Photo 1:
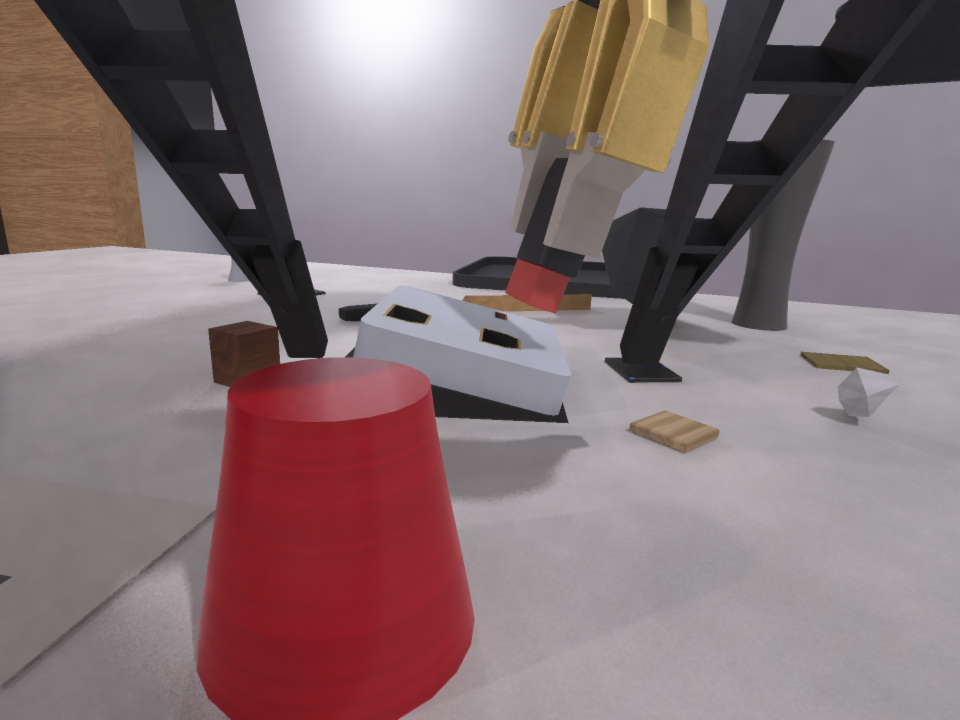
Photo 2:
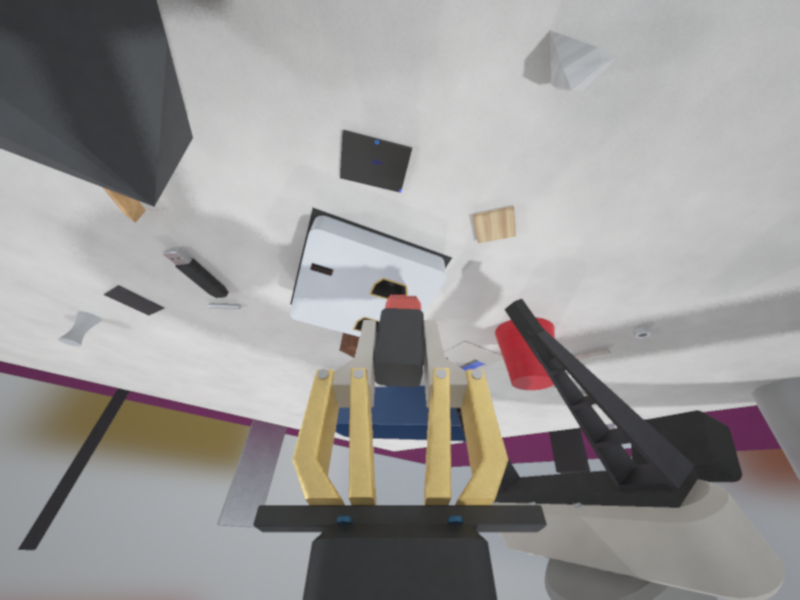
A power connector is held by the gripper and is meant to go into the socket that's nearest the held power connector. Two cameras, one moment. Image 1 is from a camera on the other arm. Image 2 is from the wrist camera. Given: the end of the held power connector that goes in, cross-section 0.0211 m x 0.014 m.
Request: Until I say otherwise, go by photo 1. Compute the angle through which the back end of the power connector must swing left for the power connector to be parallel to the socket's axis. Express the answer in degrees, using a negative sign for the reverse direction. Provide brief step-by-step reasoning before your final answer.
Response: Leading end at (531, 304)
20 mm back along its center line: (550, 253)
If it were straight, that would be at (546, 252)
The difference has a component of 4.2 px right
At about 2.72 px/mm, that's 4.2 / 2.72 = 1.5 mm
Its back end leans asin(1.5 / 20) = 4° that way, so its leading end points left
So: 4
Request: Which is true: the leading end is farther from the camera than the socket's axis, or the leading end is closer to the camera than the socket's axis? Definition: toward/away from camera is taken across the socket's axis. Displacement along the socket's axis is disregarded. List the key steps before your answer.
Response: Photo 1: leading end at (531, 304), socket at (500, 339)
Photo 2: leading end at (403, 304), socket at (390, 290)
Let g be the gap along the axis, d the offset away from photo 1's camera, and s the offset to the right in photo 1
s ≈ 7.8 mm
In photo 1 it looks 15.9 mm out along the axis: 0.97 g + 0.24 d = 15.9
In photo 2 it looks 8.0 mm across the axis (right is positive): -0.91 d + 0.41 s = 8.0
Solving: g = 17.7 mm, d = -5.3 mm
So: Closer
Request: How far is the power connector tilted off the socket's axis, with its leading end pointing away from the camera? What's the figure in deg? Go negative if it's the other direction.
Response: -6
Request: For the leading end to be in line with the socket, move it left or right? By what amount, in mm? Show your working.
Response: Leading end at (531, 304), socket at (500, 339)
Gap along the axis ≈ 17.6 mm
Pushed straight in, it lands at (518, 347)
Its miss has a component of 19.9 px right
Scale that way ≈ 2.56 px/mm
Offset = 19.9 / 2.56 = 7.8 mm
So: 7.8 mm left
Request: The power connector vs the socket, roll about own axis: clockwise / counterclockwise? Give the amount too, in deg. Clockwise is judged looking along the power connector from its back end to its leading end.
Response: 22° counterclockwise
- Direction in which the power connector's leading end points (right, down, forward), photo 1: [-0.34, 0.92, 0.18]
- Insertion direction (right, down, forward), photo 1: [-0.26, 0.93, 0.28]
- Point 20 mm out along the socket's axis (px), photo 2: (389, 312)
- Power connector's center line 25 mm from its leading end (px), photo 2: (401, 333)
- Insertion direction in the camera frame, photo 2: [0.00, -0.68, 0.73]
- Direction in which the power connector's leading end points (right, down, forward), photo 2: [0.06, -0.59, 0.81]
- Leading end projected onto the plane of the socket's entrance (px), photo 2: (403, 285)
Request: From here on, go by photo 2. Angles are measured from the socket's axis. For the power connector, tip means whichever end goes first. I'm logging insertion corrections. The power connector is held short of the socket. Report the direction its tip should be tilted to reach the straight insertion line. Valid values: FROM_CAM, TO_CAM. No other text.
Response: TO_CAM
